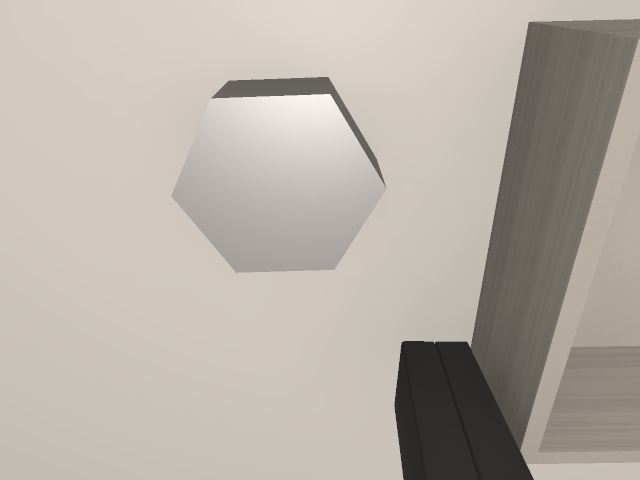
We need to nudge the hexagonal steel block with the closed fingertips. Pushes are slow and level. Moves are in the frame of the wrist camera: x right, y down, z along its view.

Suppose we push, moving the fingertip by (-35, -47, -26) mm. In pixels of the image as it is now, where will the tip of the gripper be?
(289, 184)

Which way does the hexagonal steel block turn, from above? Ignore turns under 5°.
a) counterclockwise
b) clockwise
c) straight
c

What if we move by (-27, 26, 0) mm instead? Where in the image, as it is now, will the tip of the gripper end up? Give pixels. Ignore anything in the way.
(327, 475)
